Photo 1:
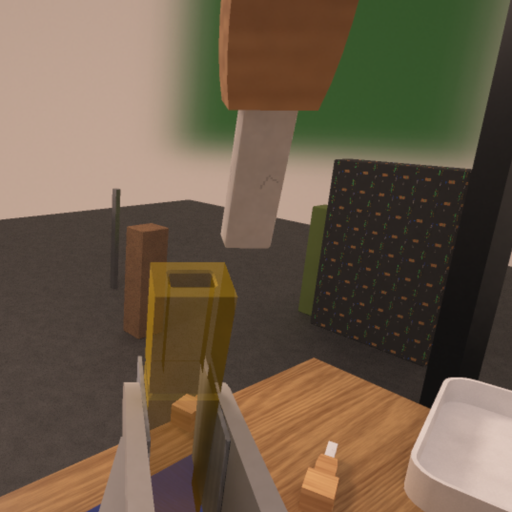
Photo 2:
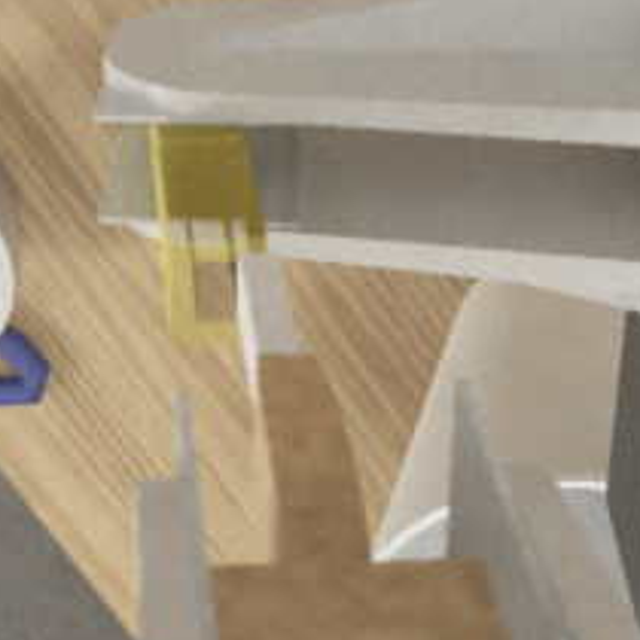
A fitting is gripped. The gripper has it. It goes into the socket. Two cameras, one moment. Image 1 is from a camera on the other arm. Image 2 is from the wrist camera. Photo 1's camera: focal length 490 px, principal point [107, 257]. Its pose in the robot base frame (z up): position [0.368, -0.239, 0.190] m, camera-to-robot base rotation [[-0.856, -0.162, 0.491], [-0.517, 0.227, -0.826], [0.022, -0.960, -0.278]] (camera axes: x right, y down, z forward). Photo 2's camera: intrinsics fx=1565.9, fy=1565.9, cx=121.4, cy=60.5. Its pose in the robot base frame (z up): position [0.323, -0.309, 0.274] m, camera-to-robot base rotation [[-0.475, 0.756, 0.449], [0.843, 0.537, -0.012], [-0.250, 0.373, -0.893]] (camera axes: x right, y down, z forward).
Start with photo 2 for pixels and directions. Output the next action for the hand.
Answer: Shift the fitting 3.0 mm left and 4.7 mm to the far side. Then slide it straight in.
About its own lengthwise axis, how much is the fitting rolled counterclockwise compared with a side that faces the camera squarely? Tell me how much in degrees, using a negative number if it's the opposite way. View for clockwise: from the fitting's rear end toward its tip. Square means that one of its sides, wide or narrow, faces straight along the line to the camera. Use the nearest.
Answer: -11
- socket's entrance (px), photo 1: [191, 278]
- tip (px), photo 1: [244, 241]
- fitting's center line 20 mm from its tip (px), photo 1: [277, 52]
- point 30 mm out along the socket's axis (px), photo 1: [221, 8]
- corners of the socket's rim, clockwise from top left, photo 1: [168, 271], [211, 271], [216, 286], [171, 286]
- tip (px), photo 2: [257, 281]
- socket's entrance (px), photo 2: [218, 294]
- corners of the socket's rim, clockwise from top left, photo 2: [196, 264], [239, 262], [239, 322], [198, 324]
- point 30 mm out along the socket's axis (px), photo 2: [260, 560]
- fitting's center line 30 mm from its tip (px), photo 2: [315, 569]
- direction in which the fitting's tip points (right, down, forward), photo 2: [-0.03, -0.40, 0.92]
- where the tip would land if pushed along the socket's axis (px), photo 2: [248, 236]
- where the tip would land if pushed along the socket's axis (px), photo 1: [236, 289]
